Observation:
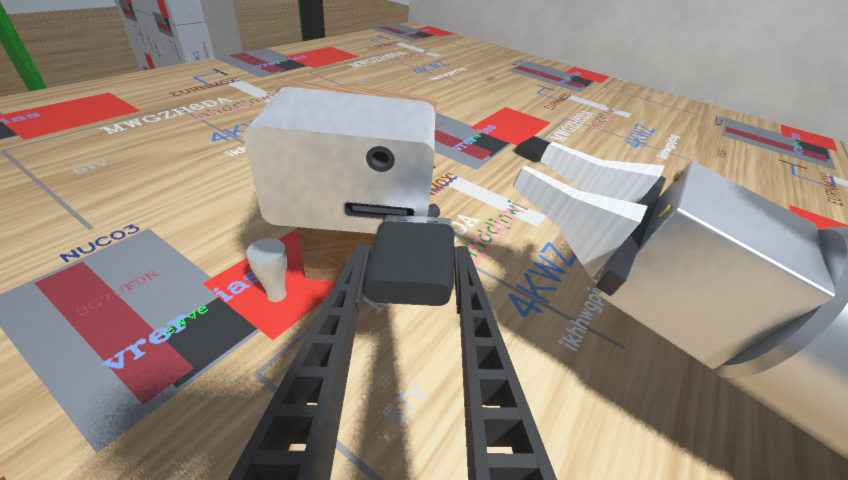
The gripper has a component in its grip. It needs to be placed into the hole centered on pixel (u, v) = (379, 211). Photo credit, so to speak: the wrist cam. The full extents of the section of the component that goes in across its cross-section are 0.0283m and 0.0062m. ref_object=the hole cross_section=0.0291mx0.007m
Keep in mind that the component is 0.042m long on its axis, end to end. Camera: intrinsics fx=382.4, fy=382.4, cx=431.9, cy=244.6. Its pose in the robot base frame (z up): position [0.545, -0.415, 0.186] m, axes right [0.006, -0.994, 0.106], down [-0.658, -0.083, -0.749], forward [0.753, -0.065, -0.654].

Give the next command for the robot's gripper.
Tilt the component's rear end 3° right and 3° to the far side, pivoting on its leading end. Roll it 5° clockwise, as seen from its rear end. Move the component 16 mm left and 1 mm to the near side. Then slide it straight in.

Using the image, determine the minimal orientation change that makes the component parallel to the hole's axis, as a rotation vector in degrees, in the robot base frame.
[0, -3, 3]

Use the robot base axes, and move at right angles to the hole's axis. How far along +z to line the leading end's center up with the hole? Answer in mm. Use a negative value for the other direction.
2

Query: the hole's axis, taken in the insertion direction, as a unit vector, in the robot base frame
[1.00, 0.00, 0.00]

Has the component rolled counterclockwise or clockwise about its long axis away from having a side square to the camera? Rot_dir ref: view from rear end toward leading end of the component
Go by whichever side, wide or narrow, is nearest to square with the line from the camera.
counterclockwise

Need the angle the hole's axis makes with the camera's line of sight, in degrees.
37°

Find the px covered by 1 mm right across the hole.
2.4

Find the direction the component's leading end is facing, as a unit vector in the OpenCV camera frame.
[0.06, -0.61, 0.79]

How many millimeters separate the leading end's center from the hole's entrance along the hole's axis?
3 mm

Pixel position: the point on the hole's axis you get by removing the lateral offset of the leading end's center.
(378, 215)

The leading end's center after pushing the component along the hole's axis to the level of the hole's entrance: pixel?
(418, 218)
